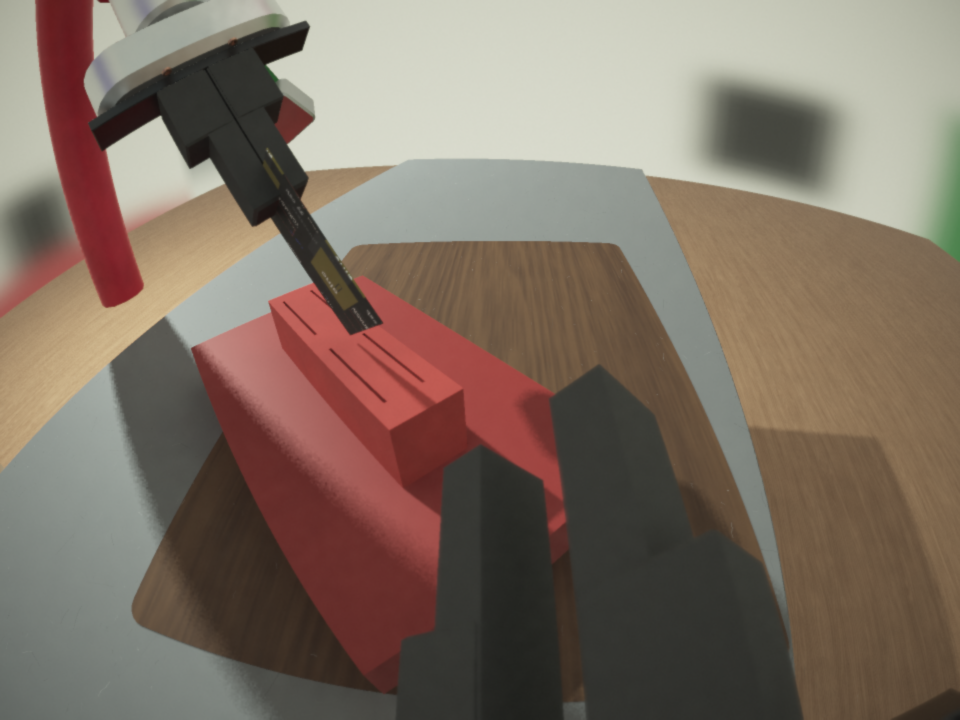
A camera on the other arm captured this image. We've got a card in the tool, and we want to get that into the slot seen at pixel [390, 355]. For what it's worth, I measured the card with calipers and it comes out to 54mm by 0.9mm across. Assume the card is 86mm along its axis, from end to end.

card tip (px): (364, 330)
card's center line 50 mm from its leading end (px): (302, 238)
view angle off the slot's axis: 55.9 degrees
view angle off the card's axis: 85.4 degrees
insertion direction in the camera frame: [0.03, 0.81, 0.59]
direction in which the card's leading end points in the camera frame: [0.53, 0.80, 0.28]
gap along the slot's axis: 17.1 mm
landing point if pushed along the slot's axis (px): (371, 361)
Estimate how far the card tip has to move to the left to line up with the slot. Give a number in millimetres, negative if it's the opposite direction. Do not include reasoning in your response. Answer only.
-9.5
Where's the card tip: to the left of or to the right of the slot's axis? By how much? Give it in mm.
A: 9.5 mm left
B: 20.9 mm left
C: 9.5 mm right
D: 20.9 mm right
A
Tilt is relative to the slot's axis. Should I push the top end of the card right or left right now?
Right
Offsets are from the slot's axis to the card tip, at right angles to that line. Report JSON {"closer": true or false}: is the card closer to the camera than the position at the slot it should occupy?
{"closer": true}
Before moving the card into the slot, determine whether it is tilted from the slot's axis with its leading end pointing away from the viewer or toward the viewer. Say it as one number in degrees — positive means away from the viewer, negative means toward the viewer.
-24.7
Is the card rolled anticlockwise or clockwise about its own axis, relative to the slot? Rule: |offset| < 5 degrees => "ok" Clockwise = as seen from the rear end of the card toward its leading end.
ok
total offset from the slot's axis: 9.7 mm
